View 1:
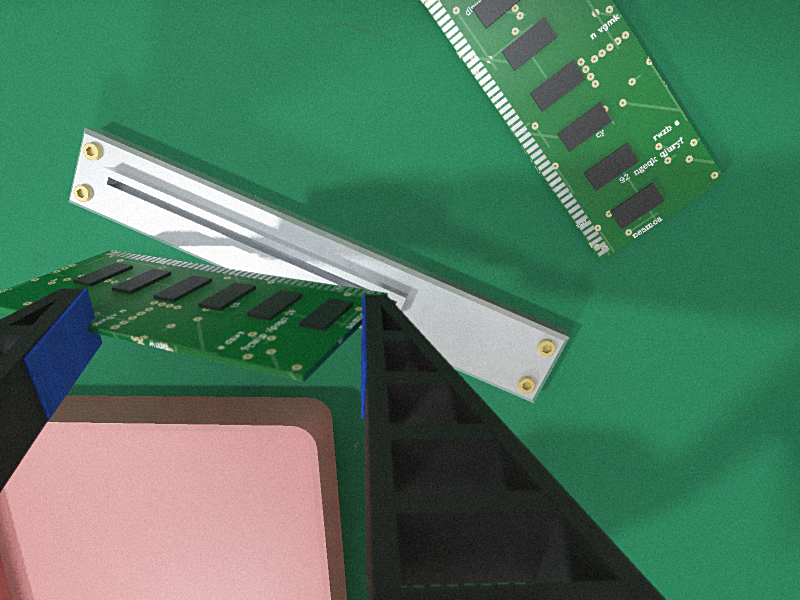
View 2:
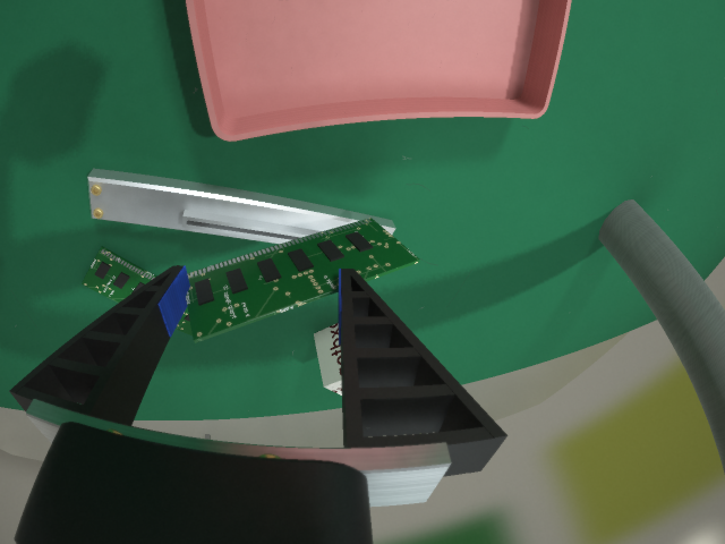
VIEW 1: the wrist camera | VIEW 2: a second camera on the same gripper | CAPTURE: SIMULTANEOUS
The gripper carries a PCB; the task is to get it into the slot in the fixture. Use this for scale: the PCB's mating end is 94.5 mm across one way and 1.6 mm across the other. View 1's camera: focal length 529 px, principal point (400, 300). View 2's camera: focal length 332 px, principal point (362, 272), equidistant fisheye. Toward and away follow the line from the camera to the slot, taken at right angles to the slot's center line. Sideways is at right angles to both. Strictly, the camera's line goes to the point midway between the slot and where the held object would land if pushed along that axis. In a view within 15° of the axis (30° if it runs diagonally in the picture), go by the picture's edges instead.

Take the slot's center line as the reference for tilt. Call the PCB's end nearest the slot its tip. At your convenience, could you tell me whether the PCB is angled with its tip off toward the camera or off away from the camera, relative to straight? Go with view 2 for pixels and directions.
Away
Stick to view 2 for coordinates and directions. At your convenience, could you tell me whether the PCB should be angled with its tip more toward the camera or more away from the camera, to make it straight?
Toward
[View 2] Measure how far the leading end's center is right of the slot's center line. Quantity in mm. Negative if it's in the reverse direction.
0
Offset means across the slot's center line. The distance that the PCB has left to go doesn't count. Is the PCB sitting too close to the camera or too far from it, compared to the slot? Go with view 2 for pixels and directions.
Too close
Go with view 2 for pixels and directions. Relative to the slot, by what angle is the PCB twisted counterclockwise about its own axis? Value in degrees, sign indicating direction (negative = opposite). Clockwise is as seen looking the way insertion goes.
21
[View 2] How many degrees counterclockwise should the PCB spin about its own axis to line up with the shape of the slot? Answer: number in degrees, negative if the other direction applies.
-21
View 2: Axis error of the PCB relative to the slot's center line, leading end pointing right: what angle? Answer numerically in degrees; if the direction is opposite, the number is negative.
-15
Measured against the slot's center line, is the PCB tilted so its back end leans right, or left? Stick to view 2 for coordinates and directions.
Right
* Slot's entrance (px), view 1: (251, 242)
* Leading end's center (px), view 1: (235, 271)
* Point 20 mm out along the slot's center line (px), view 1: (223, 254)
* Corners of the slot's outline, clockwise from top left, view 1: (112, 178), (392, 299), (389, 306), (111, 186)
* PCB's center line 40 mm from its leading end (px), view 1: (119, 334)
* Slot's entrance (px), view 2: (281, 236)
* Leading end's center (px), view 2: (281, 244)
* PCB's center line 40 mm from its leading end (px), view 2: (316, 297)
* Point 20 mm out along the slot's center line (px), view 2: (284, 265)
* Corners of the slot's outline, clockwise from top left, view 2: (189, 220), (364, 247), (362, 251), (189, 224)
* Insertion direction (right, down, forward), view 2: [-0.24, -0.73, 0.64]
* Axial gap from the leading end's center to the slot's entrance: 13 mm
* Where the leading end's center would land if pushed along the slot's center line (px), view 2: (280, 226)
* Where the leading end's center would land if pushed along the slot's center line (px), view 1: (252, 262)
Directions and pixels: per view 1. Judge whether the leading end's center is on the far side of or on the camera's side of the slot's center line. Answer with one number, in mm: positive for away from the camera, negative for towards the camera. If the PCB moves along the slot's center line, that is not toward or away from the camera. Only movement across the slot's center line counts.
3
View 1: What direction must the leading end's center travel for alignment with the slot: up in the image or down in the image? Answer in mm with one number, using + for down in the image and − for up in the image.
-6
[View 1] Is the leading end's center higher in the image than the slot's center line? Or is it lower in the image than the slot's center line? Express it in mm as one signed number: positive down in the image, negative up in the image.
6
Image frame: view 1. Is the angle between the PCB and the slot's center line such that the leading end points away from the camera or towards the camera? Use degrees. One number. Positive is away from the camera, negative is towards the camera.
-18
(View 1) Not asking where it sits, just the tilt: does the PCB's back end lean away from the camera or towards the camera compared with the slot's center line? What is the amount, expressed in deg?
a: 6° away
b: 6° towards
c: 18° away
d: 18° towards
c
